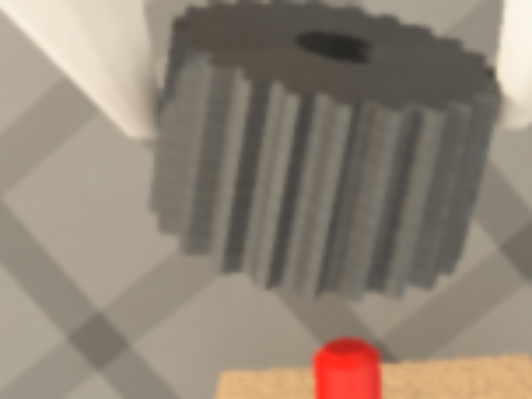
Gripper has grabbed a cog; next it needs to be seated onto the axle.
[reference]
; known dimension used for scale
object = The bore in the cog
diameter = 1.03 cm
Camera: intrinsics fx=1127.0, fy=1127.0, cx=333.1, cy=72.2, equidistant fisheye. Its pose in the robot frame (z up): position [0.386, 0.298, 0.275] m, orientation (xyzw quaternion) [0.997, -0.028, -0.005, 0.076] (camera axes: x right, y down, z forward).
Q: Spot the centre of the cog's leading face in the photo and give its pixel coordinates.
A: [306, 219]
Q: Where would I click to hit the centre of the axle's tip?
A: [345, 346]
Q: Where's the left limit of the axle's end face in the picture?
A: [323, 347]
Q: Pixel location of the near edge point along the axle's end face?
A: [346, 354]
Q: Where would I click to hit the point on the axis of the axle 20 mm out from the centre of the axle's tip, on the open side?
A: [335, 179]
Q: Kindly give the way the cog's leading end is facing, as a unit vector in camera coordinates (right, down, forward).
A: [-0.18, 0.93, 0.31]
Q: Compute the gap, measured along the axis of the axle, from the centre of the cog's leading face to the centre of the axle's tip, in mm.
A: 12
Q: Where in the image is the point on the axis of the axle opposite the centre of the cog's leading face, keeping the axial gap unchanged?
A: [339, 243]
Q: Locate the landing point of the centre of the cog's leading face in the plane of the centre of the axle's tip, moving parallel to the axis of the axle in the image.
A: [313, 315]
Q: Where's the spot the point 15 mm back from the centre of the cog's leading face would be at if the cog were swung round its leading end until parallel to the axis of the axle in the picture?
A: [298, 98]
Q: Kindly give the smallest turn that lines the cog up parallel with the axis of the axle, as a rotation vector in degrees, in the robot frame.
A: [-10, 0, 14]
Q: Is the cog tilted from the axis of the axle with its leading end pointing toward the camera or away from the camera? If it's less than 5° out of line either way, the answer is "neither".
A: away
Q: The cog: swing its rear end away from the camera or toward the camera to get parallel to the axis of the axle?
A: away
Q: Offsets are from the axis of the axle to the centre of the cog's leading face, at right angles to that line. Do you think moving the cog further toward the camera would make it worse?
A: No
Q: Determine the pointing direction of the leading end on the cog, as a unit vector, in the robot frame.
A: [-0.23, -0.96, -0.16]
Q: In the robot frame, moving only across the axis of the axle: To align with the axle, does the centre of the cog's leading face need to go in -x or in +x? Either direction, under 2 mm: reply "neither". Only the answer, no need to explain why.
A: +x
